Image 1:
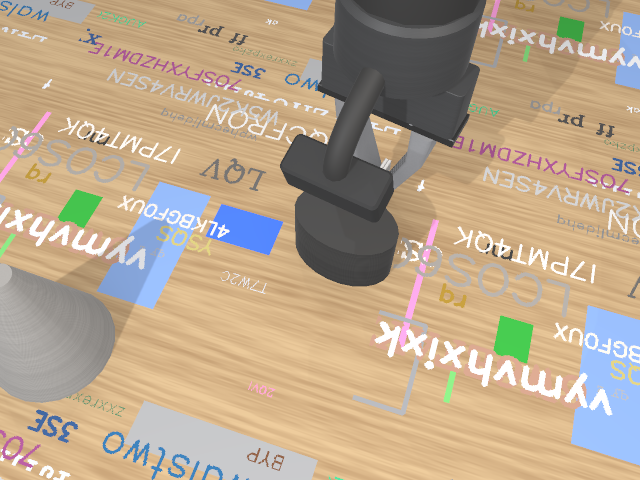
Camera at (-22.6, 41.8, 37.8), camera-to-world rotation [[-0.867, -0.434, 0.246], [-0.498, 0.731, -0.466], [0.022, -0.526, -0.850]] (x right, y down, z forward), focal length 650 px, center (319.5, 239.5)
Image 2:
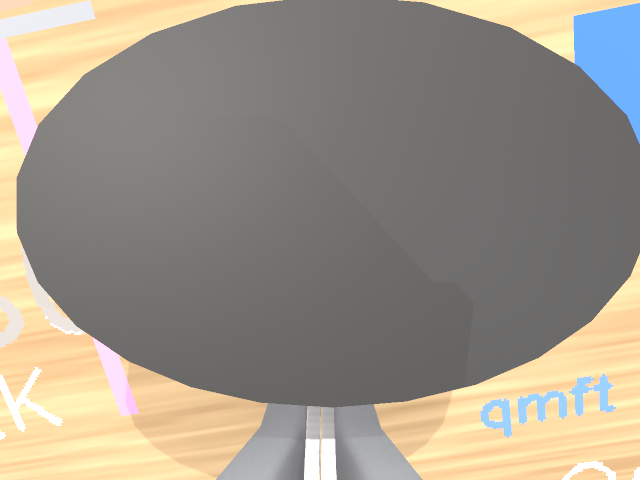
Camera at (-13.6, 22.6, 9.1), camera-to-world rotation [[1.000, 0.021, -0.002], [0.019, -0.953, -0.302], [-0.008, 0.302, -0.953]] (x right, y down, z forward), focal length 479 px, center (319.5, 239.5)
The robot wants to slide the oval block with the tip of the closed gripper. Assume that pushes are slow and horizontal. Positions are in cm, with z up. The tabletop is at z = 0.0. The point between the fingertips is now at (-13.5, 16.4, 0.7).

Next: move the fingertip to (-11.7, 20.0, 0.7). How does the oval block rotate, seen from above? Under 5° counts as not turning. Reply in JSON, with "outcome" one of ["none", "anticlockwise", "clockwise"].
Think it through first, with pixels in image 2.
The push goes from (320, 403) to (425, 240).
In image 2, it goes mostly up.
The center of mass is at (329, 190). Projected to the push's height, it's at (328, 174).
The push's line passes right of the center of mass.
Pushing up, right of the center of mass, turns it counterclockwise.
Answer: {"outcome": "anticlockwise"}
